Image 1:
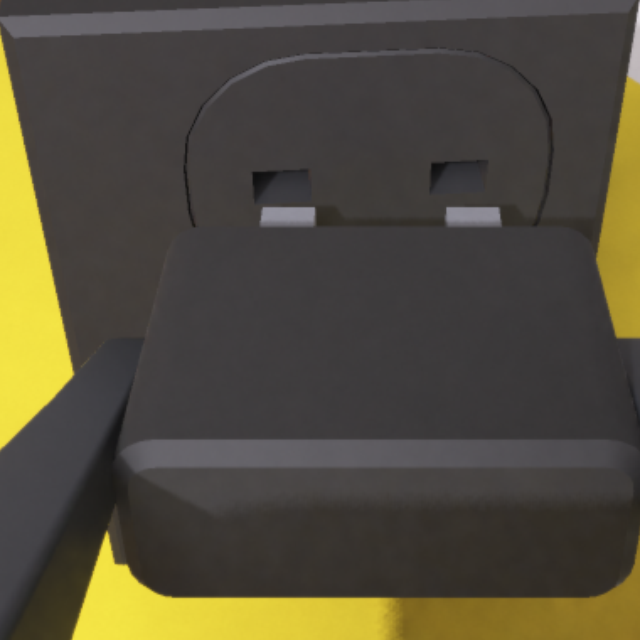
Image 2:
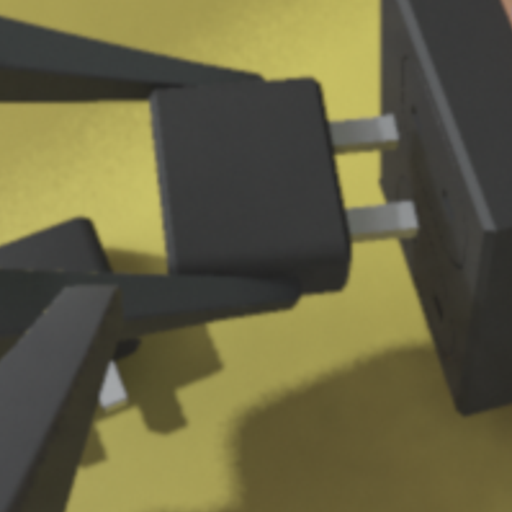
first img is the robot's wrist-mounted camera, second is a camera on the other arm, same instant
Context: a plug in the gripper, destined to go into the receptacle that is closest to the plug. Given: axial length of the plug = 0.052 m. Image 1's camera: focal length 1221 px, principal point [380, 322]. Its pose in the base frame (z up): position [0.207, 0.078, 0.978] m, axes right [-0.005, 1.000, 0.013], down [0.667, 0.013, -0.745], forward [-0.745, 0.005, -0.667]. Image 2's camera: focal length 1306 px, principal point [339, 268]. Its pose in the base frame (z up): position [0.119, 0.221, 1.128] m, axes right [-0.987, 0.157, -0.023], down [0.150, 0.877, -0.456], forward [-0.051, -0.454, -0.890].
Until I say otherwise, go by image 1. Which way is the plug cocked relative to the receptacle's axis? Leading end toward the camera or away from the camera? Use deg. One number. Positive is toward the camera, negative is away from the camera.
-7
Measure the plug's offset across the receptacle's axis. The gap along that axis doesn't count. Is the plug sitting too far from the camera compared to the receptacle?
Yes
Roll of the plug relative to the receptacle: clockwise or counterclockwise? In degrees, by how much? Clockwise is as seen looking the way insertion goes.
0°
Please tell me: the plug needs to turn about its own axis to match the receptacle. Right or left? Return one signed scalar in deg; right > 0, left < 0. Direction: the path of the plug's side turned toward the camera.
0
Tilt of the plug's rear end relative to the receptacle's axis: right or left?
Left
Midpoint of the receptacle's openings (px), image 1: [371, 182]
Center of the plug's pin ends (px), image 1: [380, 218]
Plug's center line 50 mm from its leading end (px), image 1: [380, 515]
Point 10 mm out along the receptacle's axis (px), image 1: [379, 231]
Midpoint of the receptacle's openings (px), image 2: [432, 162]
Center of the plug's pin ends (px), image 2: [406, 174]
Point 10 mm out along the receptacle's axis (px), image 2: [387, 174]
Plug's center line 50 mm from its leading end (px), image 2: [171, 198]
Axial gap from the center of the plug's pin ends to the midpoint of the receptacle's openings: 5.9 mm
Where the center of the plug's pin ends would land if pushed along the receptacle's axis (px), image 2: [432, 167]
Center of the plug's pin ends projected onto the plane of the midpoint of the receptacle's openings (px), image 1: [375, 190]
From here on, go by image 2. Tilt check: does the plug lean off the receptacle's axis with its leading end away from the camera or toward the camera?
Away
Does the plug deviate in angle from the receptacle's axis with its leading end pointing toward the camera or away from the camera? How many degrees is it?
Away, 2°
